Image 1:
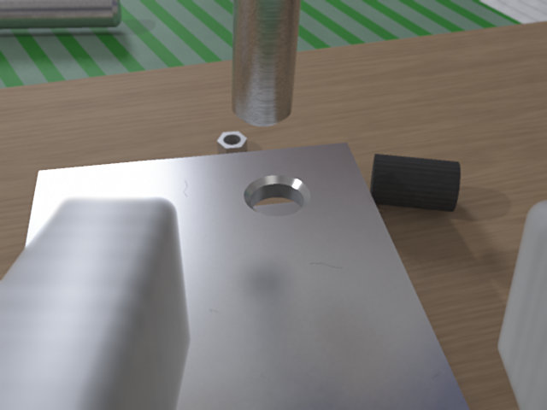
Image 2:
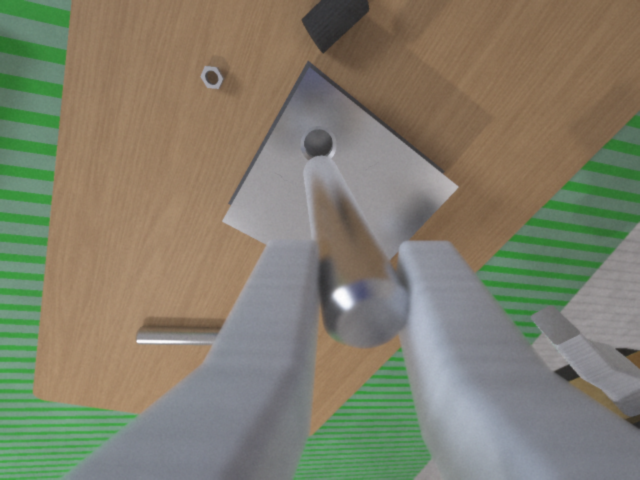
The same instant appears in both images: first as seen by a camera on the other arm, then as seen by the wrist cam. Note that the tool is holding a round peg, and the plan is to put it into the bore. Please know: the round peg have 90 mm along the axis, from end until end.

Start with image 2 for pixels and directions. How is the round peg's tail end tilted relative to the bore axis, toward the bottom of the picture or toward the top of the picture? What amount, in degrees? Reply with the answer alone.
1.3° up
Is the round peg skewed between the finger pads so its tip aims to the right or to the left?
Left
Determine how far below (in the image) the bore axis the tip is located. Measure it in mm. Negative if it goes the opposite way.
5.5
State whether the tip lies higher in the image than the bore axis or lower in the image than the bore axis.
Lower
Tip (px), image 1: (261, 114)
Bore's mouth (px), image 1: (277, 195)
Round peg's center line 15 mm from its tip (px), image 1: (264, 59)
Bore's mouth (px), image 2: (318, 145)
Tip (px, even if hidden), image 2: (320, 172)
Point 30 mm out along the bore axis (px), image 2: (320, 160)
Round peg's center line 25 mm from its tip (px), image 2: (326, 190)
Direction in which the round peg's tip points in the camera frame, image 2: [-0.11, -0.48, 0.87]
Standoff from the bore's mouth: 28.3 mm
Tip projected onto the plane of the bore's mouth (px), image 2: (318, 156)
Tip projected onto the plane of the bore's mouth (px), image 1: (262, 203)
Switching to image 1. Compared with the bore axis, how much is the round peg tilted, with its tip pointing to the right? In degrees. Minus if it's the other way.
-3.2
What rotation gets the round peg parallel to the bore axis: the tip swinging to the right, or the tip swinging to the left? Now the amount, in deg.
3.2° right
